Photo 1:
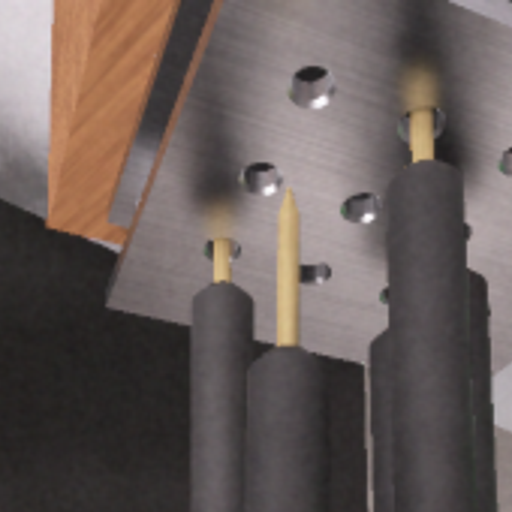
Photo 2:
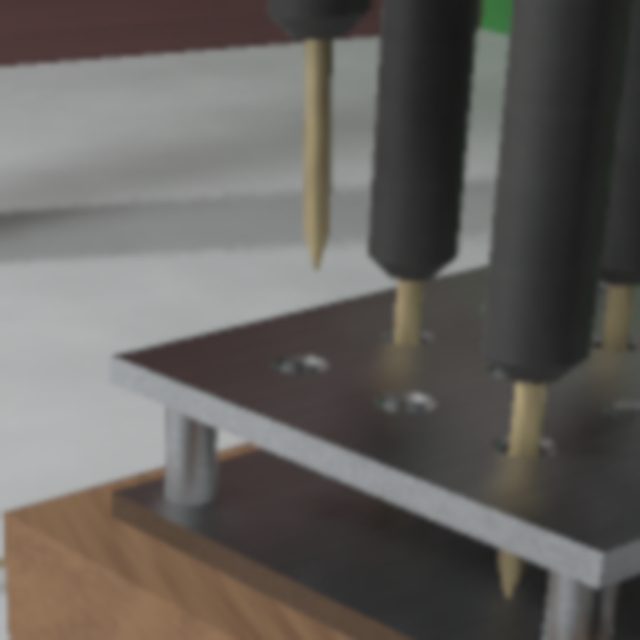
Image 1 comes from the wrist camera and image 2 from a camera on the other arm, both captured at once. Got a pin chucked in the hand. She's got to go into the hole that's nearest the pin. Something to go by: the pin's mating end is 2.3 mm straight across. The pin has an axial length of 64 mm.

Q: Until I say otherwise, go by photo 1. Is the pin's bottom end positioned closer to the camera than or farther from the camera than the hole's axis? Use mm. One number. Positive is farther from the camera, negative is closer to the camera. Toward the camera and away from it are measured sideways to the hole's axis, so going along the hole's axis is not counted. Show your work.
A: Photo 1: tip at [289, 187], hole at [311, 87]
Photo 2: tip at [316, 271], hole at [299, 364]
Let g be the gap along the axis, d the offset away from photo 1's camera, and s the offset to the right in photo 1
s ≈ -2.5 mm
In photo 1 it looks 8.3 mm out along the axis: 0.72 g + 0.69 d + 0.01 s = 8.3
In photo 2 it looks 8.1 mm out along the axis: 0.95 g - 0.11 d + 0.29 s = 8.1
Solving: g = 9.5 mm, d = 2.1 mm
Answer: 2.1
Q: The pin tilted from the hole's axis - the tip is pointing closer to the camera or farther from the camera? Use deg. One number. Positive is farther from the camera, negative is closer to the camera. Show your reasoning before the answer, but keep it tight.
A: If it were straight, the pin would be seen about 51° from end-on
It's seen about 49° from end-on
Its rear end leans 51 - 49 = 2° closer to the camera, so its tip points farther from the camera
Answer: 2
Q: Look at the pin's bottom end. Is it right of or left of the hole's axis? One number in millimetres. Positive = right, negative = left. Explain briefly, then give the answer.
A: Tip at [289, 187], hole at [311, 87]
Gap along the axis ≈ 9.5 mm
Pushed straight in, it lands at [288, 107]
Its miss has a component of 23.7 px left
Scale that way ≈ 9.47 px/mm
Offset = 23.7 / 9.47 = 2.5 mm
Answer: -2.5
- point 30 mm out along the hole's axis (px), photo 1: [316, 357]
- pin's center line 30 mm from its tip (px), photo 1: [287, 453]
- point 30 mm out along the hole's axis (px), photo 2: [314, 16]
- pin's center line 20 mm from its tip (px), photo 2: [318, 29]
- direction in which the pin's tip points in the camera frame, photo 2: [0.06, 0.87, 0.49]
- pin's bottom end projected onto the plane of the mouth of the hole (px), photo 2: [311, 375]
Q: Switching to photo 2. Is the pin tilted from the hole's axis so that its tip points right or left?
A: right
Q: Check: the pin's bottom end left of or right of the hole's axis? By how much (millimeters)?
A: right, 1.1 mm
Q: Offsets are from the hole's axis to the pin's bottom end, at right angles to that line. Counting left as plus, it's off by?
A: -1.1 mm
